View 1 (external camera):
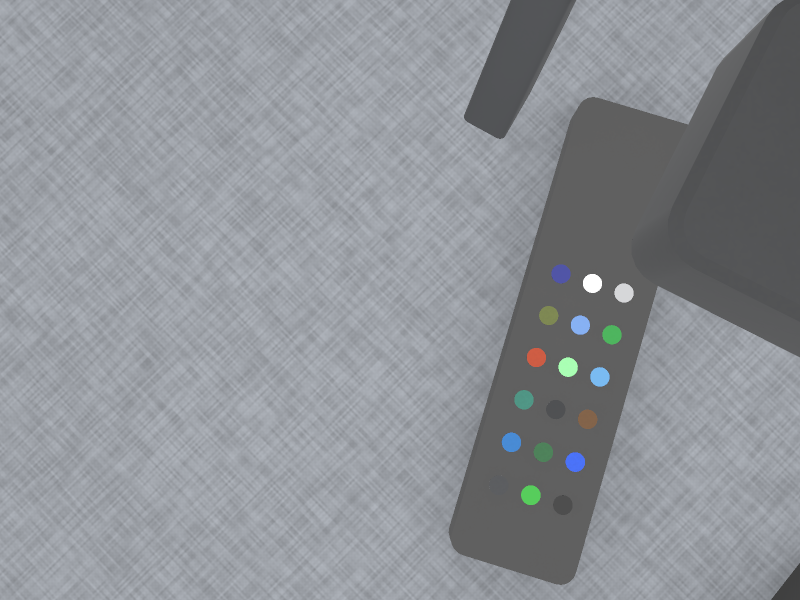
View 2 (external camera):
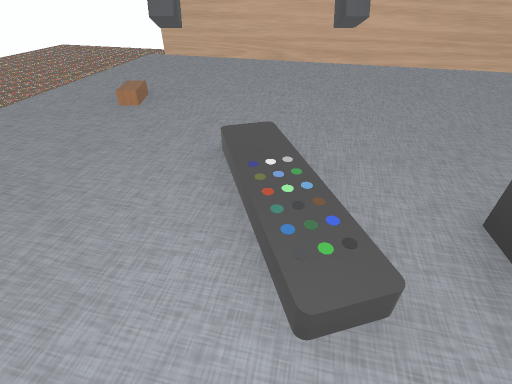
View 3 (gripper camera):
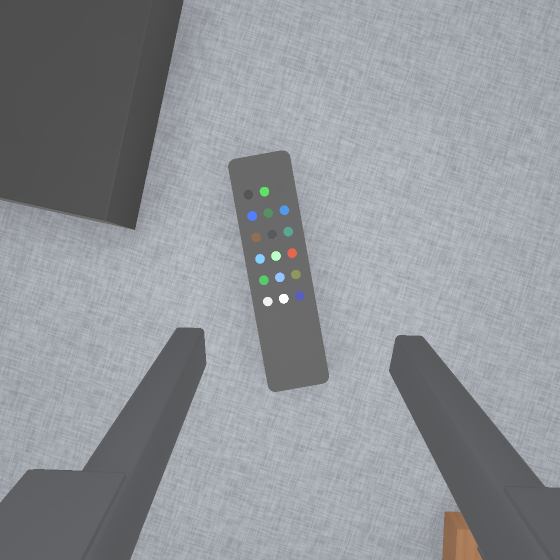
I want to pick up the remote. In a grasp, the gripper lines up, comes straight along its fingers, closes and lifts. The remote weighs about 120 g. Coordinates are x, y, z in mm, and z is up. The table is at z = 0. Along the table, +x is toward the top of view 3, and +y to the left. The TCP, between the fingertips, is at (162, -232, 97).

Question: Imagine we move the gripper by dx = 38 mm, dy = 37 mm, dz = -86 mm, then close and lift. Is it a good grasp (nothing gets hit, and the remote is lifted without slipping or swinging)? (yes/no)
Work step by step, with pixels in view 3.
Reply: Open fingertips: (184, 270) and (301, 274)
Their height above the table: 11 mm
Way in: a finger hits the remote at (314, 293).
Answer: no

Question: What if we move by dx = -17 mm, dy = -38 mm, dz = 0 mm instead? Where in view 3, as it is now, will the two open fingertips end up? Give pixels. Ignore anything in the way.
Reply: (284, 383) and (471, 390)

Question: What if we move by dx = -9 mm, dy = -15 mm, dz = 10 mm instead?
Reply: (234, 373) and (435, 380)

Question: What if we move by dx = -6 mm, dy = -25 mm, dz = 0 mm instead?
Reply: (257, 359) and (443, 366)

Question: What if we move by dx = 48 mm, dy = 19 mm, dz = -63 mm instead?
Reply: (200, 255) and (330, 259)
